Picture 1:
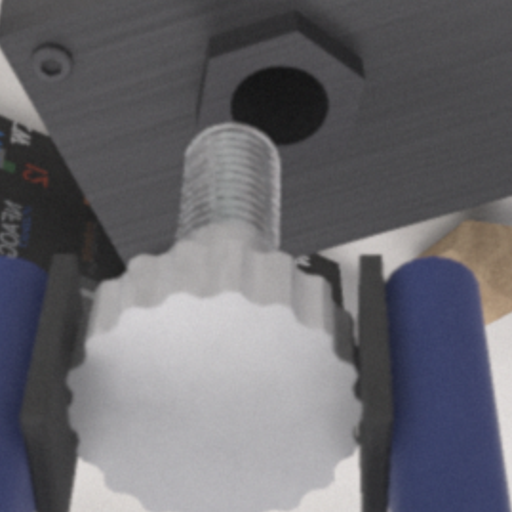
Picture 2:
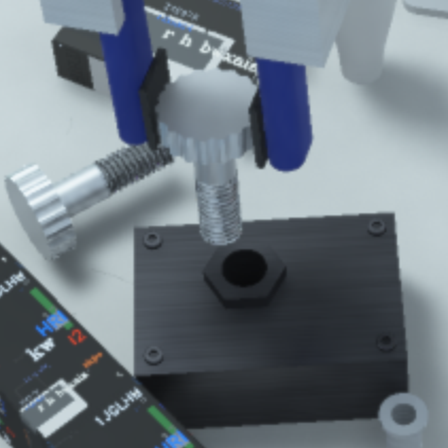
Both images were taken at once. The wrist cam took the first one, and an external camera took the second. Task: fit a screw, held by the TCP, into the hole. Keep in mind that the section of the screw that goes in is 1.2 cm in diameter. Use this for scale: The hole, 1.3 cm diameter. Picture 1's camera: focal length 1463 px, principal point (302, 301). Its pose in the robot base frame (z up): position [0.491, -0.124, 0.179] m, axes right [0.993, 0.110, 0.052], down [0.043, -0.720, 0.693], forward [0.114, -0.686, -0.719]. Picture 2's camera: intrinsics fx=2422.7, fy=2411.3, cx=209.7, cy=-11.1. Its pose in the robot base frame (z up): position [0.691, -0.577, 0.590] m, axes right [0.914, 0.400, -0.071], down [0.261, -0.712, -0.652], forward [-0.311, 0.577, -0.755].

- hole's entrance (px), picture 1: (279, 106)
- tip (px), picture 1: (232, 163)
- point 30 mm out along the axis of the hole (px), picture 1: (290, 262)
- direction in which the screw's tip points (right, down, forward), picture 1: [0.00, -0.57, 0.82]
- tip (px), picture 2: (221, 231)
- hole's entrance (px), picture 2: (244, 267)
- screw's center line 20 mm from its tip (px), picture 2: (216, 179)
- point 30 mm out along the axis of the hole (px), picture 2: (237, 205)
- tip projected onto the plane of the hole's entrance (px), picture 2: (224, 258)
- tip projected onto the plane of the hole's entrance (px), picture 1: (230, 98)

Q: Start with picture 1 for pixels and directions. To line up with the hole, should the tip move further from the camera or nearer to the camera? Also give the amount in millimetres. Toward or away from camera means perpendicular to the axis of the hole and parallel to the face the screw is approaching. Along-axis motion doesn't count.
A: 1.7 mm further

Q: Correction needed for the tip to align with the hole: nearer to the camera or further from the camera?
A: further

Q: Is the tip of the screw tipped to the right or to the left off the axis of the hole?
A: right

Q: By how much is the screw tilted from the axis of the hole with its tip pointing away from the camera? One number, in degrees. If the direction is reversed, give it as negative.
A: 9
